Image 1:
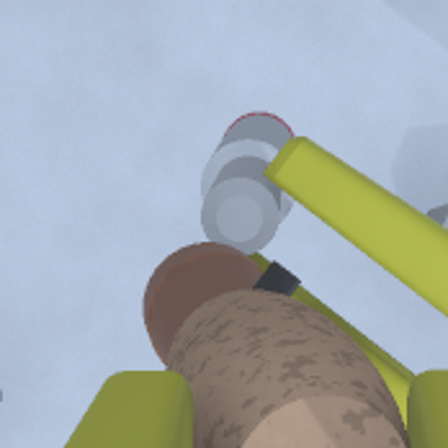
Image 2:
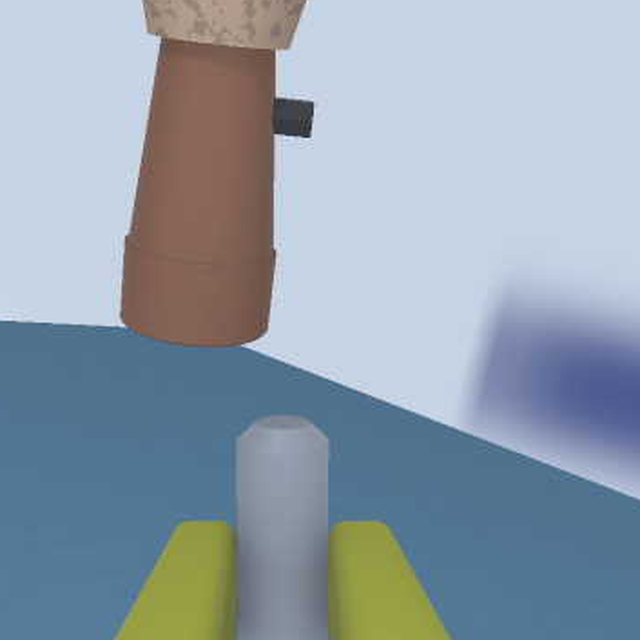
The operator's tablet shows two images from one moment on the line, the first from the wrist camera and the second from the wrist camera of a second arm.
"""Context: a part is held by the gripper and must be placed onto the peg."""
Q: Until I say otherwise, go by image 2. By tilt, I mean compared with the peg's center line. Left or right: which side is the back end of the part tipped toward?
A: Right
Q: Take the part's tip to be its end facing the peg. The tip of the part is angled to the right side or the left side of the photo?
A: It is angled to the left side.
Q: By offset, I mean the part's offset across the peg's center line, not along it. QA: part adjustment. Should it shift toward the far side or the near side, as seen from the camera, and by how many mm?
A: Far side, 2.2 mm
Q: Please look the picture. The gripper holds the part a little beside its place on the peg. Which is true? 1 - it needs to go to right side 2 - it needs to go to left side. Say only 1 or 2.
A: 1
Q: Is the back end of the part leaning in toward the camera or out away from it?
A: toward
